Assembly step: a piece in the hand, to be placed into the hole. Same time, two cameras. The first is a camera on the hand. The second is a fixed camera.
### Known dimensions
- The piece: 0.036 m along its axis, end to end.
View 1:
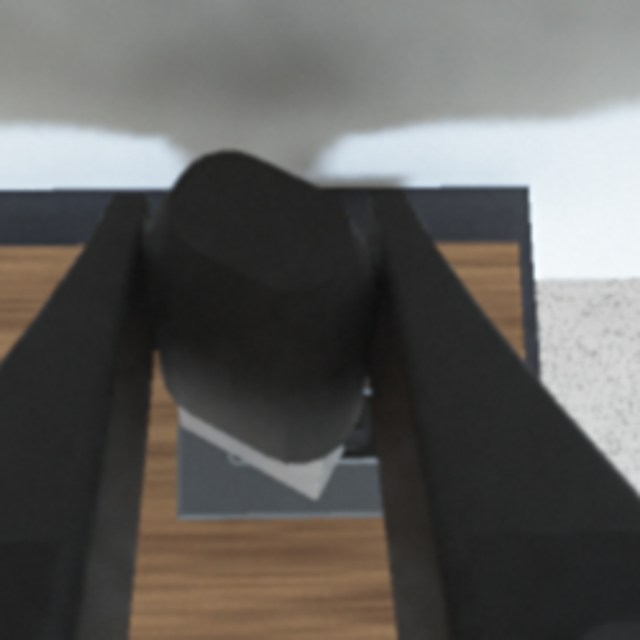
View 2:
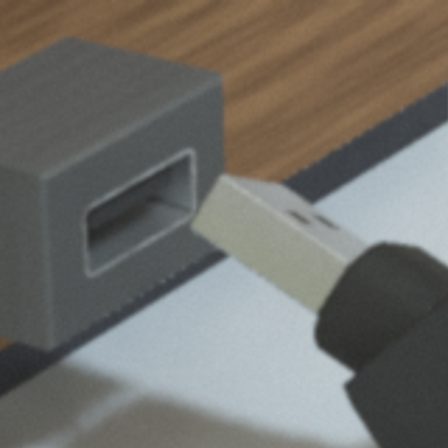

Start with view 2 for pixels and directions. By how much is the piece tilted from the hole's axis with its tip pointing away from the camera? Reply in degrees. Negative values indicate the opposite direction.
-12
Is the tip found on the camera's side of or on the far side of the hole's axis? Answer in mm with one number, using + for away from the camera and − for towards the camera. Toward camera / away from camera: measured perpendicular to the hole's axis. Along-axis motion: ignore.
3.2
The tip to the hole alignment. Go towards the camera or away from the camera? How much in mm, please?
Towards, 3.2 mm
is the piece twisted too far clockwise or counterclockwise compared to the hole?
clockwise
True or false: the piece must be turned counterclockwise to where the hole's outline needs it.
True
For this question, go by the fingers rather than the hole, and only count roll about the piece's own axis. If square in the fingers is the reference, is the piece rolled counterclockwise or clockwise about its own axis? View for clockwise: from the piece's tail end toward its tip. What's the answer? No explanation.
Clockwise
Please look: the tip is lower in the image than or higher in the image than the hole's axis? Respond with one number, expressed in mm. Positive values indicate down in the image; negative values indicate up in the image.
-2.3
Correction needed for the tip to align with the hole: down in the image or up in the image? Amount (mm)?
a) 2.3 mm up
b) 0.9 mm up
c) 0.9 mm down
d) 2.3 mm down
d
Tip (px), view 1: (261, 436)
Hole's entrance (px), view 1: (308, 426)
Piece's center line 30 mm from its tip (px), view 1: (259, 267)
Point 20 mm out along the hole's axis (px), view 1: (324, 442)
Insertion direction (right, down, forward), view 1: [-0.03, 0.27, 0.96]
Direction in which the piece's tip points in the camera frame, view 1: [-0.01, 0.60, 0.80]
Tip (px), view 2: (234, 204)
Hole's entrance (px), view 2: (140, 212)
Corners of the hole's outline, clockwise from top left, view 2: (85, 211), (191, 150), (193, 212), (88, 275)
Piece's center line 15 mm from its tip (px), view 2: (397, 316)
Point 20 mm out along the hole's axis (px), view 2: (368, 276)
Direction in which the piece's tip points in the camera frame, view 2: [-0.72, -0.59, 0.37]
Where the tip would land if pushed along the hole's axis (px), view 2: (173, 187)
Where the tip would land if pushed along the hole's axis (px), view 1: (260, 432)
